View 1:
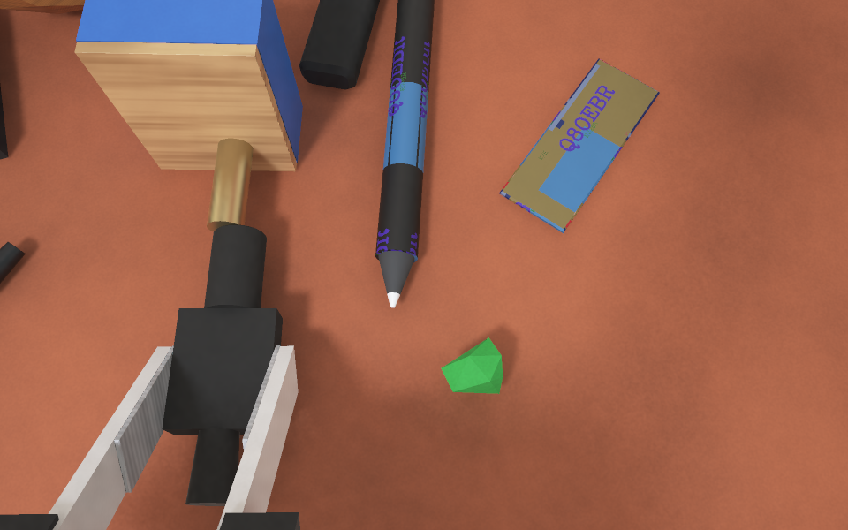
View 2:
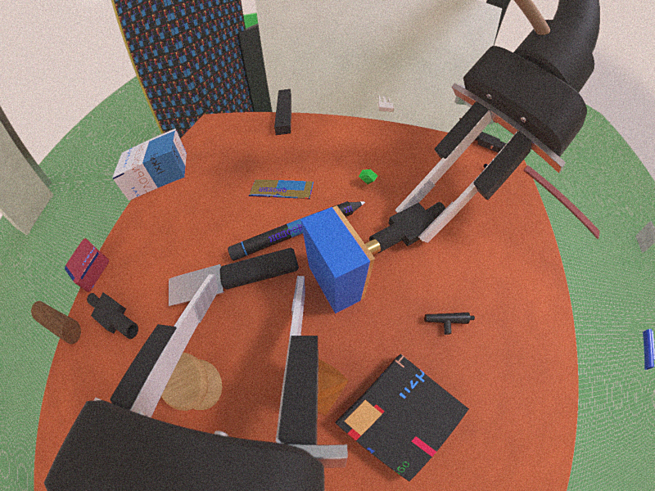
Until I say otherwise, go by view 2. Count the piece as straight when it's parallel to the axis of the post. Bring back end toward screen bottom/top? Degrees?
Toward screen bottom, 2°
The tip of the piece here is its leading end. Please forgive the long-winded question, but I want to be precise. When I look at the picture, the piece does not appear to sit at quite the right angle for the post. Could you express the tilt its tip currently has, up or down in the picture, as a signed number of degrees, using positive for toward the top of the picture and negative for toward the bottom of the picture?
-2°
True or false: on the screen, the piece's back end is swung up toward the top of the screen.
True
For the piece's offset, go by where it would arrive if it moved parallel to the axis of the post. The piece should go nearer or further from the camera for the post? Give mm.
Nearer, 5.1 mm.
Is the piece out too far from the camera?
Yes
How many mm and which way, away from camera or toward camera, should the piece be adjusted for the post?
5.1 mm toward the camera.
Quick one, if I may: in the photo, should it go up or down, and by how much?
Down, 1.3 mm
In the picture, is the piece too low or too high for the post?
It's too high in the picture.
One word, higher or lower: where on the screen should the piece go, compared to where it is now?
lower
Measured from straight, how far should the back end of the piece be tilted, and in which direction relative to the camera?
2°, away from the camera
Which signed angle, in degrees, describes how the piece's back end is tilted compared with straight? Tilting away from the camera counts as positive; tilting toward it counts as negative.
-2°
